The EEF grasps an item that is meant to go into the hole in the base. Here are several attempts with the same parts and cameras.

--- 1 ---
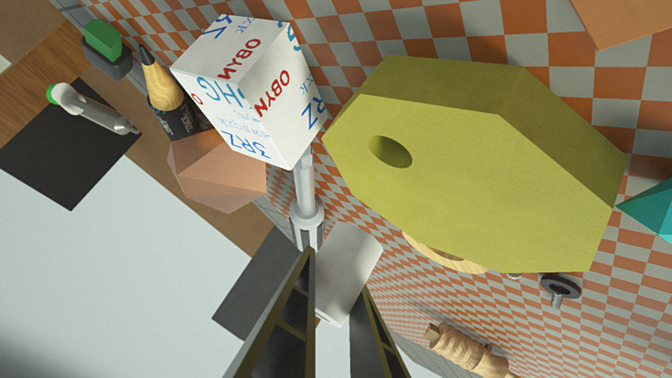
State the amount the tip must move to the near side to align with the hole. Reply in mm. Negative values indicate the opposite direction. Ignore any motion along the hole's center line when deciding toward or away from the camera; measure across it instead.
-3.8
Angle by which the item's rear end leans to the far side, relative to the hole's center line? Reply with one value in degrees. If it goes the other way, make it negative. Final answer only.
0
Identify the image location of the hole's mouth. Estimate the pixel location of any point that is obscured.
(389, 152)
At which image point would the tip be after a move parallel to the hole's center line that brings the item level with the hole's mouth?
(406, 154)
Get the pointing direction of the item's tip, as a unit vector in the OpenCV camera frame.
[0.50, -0.79, 0.36]

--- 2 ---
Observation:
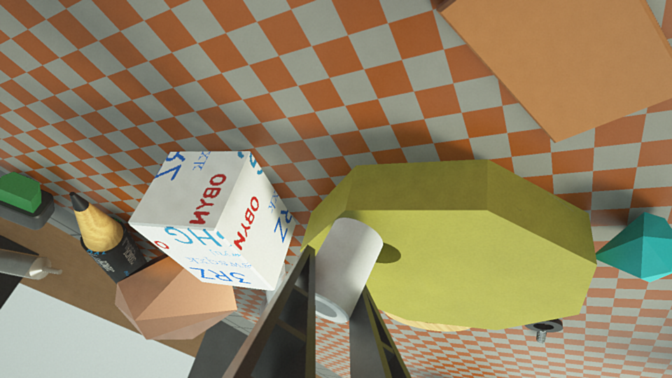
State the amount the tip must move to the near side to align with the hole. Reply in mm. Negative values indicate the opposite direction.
-14.9
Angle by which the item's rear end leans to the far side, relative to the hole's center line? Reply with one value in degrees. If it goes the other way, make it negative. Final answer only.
-1
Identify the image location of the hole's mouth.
(376, 252)
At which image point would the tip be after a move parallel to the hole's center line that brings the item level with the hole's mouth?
(360, 224)
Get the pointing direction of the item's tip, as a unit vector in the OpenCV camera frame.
[0.43, -0.73, 0.53]

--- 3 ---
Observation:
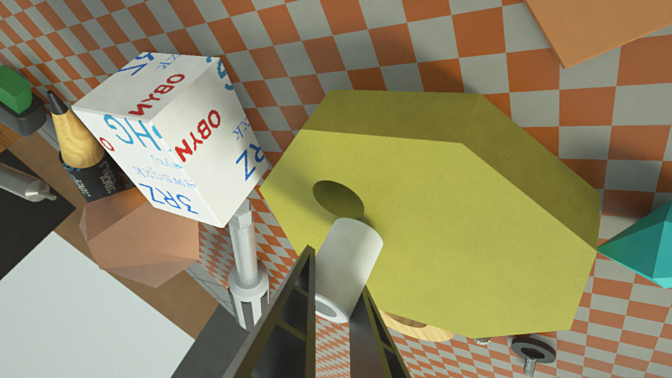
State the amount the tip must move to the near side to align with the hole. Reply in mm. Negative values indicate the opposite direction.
+6.8
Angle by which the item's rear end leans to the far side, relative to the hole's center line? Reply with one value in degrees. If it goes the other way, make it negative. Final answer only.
+2
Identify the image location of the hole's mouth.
(337, 200)
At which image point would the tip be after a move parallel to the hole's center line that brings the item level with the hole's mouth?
(361, 228)
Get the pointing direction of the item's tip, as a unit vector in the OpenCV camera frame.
[0.43, -0.73, 0.53]

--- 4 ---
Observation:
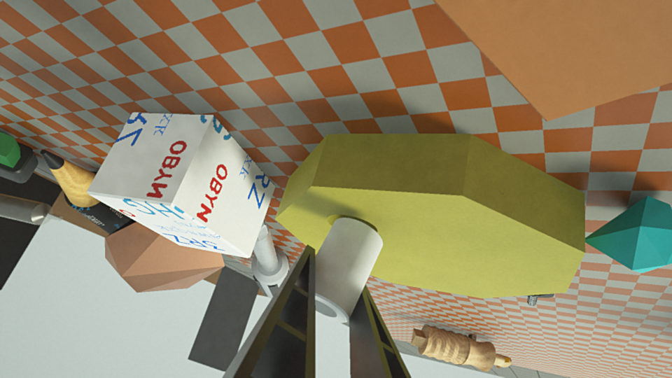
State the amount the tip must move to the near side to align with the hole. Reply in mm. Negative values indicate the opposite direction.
-5.0
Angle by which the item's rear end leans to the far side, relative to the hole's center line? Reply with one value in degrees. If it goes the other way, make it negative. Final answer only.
-10
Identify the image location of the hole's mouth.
(352, 225)
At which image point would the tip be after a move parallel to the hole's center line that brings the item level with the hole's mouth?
(361, 221)
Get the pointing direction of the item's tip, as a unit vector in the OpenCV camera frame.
[0.43, -0.73, 0.53]

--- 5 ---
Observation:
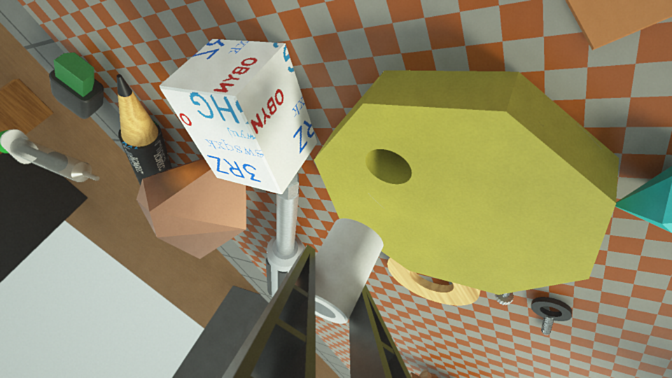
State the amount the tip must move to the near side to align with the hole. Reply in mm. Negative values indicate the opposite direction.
+1.0
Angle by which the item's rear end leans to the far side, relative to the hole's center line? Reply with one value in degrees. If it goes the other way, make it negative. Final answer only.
+1
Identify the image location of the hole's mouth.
(388, 167)
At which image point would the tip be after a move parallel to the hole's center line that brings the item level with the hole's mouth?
(390, 170)
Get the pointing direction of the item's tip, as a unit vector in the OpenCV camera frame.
[0.44, -0.74, 0.51]

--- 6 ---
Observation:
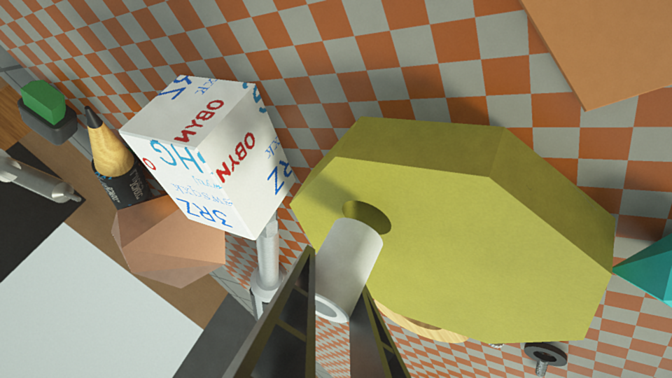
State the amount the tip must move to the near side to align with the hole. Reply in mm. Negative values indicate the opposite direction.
0.0
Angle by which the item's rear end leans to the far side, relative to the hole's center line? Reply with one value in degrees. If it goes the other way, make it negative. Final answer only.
0
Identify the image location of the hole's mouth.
(366, 218)
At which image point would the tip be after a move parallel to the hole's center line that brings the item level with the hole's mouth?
(366, 218)
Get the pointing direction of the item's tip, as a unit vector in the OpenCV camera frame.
[0.43, -0.73, 0.53]

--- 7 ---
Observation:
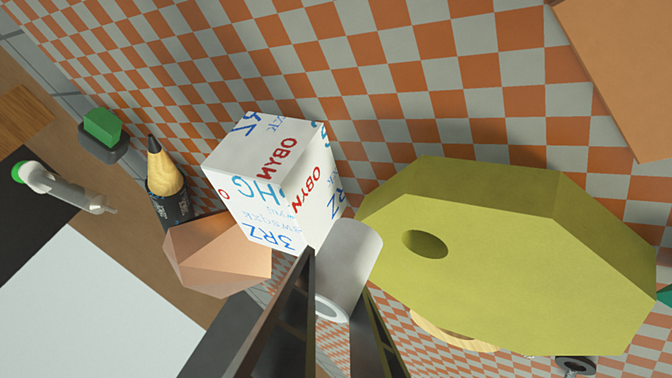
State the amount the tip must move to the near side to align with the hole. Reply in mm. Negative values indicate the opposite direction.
-12.8
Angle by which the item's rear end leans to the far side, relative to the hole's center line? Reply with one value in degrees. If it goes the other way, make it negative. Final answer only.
0
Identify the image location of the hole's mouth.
(424, 244)
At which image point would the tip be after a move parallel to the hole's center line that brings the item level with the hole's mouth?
(376, 198)
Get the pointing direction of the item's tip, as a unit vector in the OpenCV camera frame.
[0.43, -0.73, 0.53]

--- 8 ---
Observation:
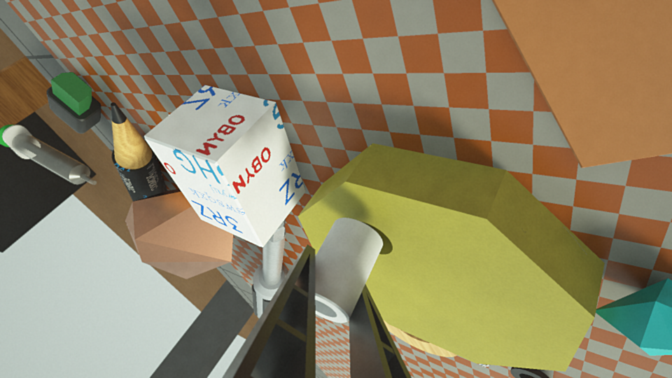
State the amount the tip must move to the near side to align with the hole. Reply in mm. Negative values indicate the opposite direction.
-8.0
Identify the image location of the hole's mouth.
(369, 238)
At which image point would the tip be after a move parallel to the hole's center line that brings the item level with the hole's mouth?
(366, 220)
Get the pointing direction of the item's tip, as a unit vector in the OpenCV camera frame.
[0.43, -0.73, 0.53]
